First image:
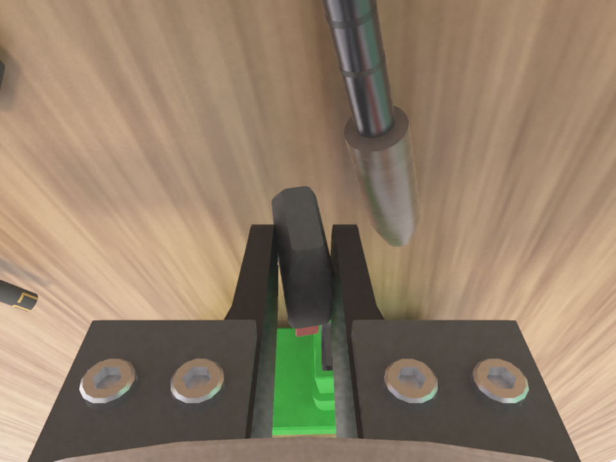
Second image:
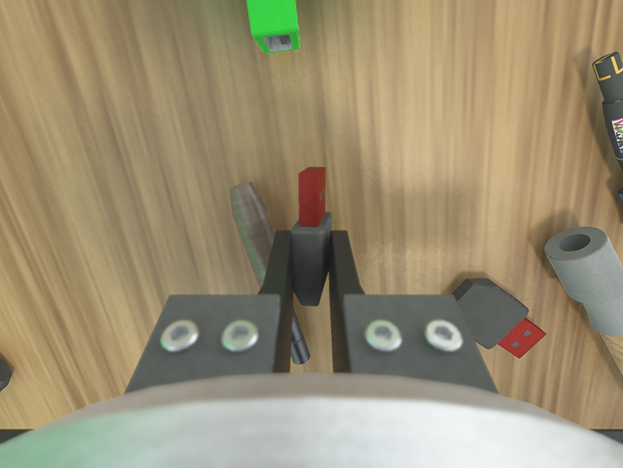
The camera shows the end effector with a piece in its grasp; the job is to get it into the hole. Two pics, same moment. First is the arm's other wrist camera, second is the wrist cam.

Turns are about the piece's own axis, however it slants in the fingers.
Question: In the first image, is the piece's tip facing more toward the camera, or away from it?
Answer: Away
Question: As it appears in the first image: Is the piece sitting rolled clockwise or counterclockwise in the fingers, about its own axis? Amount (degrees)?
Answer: 9.9 degrees counterclockwise
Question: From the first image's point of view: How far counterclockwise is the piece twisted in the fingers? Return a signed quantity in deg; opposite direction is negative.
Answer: 9.9
